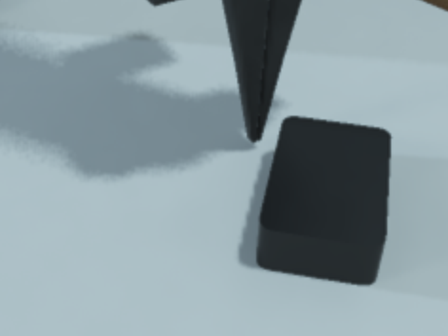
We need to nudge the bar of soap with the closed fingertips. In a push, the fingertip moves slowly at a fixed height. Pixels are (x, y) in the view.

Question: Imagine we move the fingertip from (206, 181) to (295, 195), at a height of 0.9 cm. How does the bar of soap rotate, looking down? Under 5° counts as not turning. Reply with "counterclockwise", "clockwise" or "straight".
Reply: straight
